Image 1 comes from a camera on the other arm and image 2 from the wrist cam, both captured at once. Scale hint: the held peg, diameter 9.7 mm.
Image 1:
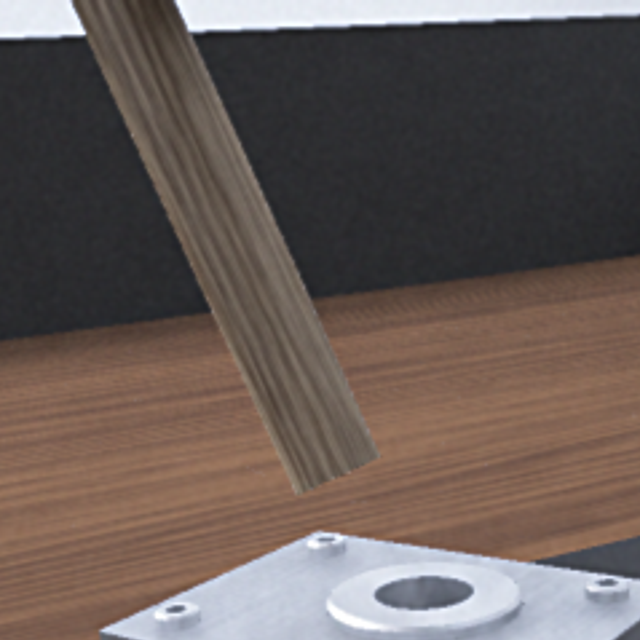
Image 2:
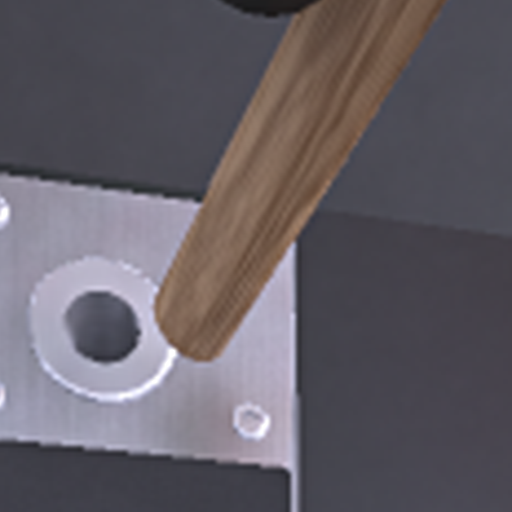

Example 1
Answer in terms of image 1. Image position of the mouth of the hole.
[423, 592]
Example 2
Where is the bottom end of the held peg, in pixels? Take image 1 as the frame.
[338, 476]
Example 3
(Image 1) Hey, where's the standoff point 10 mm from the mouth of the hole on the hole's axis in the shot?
[419, 494]
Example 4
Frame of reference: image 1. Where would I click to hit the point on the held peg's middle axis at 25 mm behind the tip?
[237, 252]
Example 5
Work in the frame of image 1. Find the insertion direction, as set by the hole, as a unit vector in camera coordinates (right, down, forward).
[0.07, 0.93, 0.36]
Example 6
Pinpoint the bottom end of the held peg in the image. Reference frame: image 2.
[190, 323]
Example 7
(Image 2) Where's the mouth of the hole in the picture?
[102, 327]
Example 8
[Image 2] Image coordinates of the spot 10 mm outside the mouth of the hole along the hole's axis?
[85, 273]
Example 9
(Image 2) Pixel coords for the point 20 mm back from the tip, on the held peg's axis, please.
[249, 219]
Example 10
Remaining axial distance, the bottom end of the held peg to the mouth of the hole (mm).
9.4 mm
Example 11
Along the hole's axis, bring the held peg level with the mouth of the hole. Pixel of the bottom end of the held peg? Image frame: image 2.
[199, 369]
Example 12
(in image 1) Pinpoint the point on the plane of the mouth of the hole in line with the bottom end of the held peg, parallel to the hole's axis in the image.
[344, 562]
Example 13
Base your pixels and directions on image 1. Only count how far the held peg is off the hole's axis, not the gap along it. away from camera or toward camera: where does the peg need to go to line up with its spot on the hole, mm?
toward camera, 10.9 mm
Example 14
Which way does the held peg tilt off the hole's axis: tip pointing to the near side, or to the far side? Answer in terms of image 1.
Near side
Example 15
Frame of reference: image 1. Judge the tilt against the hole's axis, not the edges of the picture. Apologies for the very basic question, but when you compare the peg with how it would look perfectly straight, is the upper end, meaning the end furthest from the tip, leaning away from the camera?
Yes
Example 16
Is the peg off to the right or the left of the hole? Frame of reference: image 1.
It's off to the left.
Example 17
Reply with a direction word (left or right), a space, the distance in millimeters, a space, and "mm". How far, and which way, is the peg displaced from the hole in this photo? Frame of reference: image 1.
left 7.9 mm
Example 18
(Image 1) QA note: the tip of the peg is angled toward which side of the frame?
Right
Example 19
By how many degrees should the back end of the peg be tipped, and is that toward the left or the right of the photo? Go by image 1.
21°, toward the right.
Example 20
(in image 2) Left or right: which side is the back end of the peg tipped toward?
Right
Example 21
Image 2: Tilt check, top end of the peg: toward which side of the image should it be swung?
Left
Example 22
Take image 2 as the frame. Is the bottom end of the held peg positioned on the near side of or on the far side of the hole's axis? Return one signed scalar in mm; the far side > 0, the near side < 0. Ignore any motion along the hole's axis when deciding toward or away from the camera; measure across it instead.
-7.3
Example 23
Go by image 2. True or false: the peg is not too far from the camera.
True
